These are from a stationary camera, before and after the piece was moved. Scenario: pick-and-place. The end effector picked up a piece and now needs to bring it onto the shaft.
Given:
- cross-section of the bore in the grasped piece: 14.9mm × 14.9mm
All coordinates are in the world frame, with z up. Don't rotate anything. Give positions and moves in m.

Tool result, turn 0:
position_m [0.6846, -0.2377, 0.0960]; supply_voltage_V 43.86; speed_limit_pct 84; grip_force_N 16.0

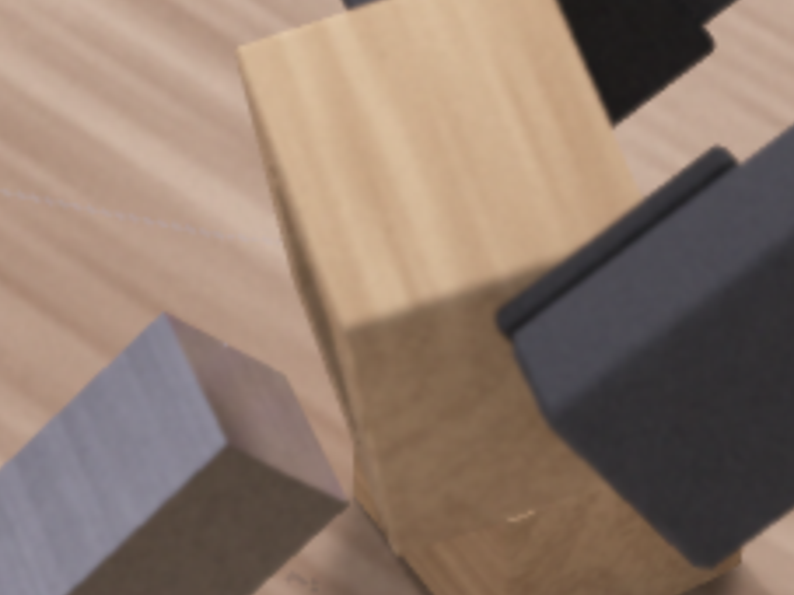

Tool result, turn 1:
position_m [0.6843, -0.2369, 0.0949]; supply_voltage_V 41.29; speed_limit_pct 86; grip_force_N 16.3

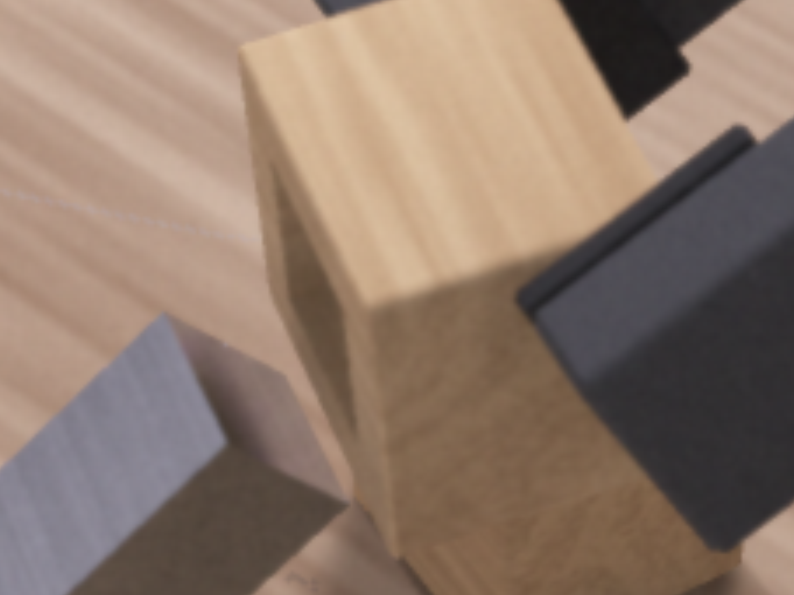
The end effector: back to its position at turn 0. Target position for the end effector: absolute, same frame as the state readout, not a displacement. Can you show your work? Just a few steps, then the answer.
Now at [0.6843, -0.2369, 0.0949]
Move by [0.0003, -0.0008, 0.0011]
x: 0.6843 + 0.0003 = 0.6846
y: -0.2369 - 0.0008 = -0.2377
z: 0.0949 + 0.0011 = 0.0960
So: [0.6846, -0.2377, 0.0960]
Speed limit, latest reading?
86%
